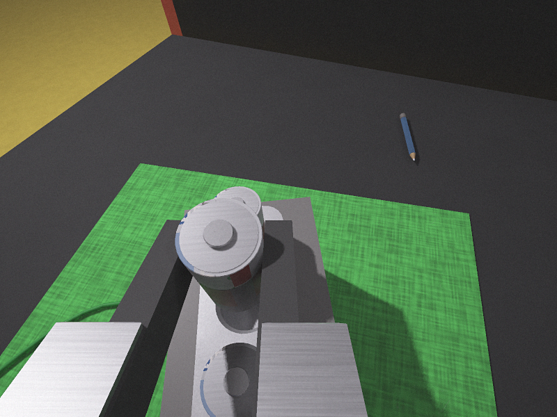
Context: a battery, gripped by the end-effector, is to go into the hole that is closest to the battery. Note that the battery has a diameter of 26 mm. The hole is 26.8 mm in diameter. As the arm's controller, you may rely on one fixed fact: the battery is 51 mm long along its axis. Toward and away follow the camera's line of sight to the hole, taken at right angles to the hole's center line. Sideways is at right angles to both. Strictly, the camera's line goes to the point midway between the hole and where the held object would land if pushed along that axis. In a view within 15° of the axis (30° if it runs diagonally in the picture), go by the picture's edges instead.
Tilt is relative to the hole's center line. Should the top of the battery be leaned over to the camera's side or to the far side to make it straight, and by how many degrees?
To the far side, 8 degrees.
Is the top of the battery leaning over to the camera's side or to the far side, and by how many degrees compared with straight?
To the camera's side, 8 degrees.
